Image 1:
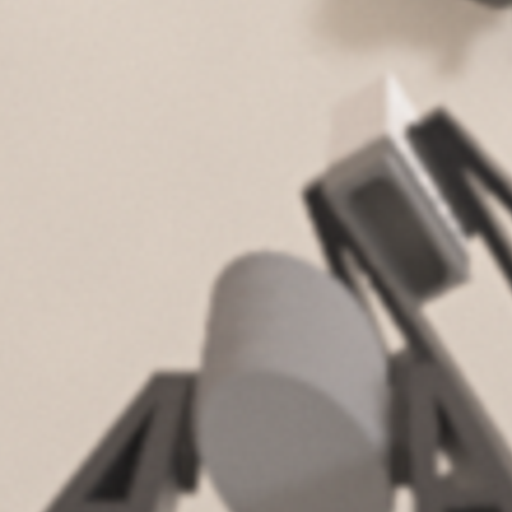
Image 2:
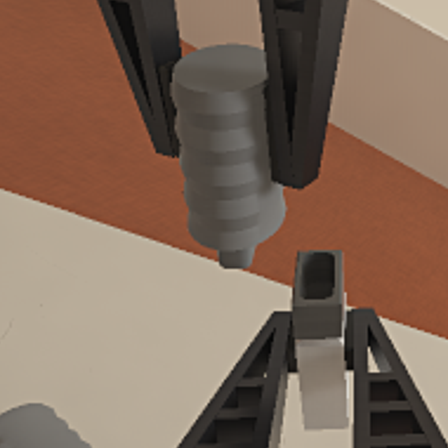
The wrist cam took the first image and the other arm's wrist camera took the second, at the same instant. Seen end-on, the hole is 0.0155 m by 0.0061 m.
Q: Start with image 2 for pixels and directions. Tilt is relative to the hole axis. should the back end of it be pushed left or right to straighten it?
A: left
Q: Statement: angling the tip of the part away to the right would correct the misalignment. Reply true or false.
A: true
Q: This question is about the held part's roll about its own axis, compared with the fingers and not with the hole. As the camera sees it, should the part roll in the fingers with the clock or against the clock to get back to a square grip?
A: with the clock
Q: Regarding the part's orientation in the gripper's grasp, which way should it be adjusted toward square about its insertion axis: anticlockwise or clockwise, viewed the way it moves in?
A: Clockwise
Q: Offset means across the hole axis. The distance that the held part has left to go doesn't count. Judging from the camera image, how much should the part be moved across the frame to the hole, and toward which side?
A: 13.0 mm toward the right
